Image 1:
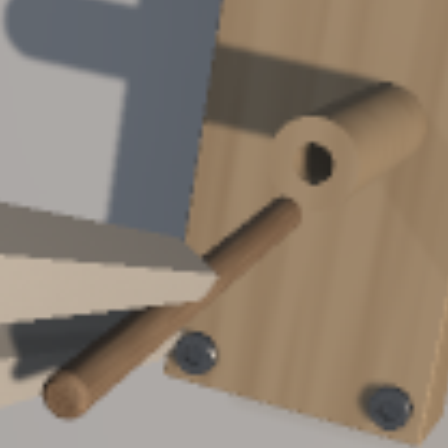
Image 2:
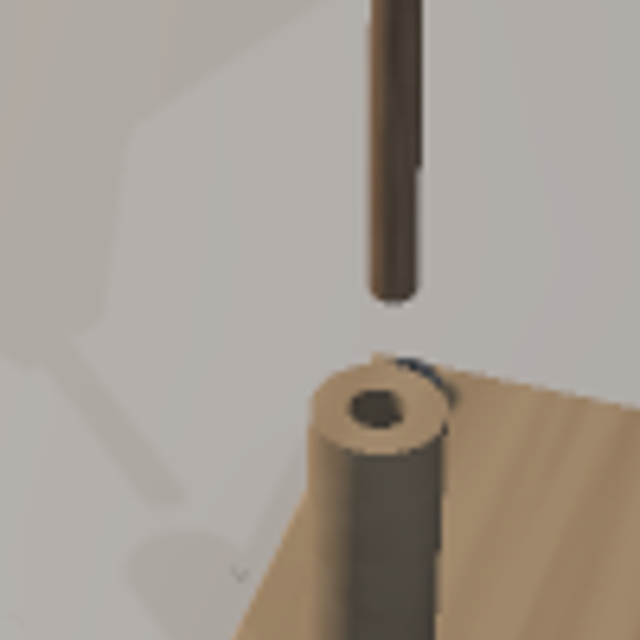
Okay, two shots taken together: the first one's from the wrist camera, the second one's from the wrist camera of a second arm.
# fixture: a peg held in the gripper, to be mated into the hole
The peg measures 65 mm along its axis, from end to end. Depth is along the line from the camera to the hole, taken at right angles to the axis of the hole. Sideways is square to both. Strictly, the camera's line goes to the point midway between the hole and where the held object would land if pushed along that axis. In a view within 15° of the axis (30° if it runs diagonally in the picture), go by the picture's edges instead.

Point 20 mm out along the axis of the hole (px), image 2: [384, 230]
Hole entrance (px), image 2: [378, 408]
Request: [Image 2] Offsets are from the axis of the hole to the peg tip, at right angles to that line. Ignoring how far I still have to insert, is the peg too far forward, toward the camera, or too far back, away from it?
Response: It's too far back.
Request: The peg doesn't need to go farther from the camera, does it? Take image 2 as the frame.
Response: No, it doesn't.
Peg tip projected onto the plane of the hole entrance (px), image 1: [309, 198]
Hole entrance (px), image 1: [313, 163]
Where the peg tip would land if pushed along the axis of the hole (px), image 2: [390, 376]
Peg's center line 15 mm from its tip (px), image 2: [395, 151]
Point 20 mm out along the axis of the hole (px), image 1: [261, 192]
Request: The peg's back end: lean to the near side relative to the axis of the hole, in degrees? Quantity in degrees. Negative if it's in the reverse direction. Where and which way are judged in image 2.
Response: -2.9
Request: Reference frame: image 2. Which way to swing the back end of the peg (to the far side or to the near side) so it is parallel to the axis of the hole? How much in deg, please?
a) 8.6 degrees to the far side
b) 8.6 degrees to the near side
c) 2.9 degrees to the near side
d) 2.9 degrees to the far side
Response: c
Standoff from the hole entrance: 9.6 mm
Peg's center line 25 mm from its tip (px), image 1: [218, 269]
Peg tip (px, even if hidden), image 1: [285, 212]
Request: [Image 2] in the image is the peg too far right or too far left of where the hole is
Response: too far right
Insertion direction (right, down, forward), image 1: [0.27, -0.20, 0.94]
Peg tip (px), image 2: [393, 293]
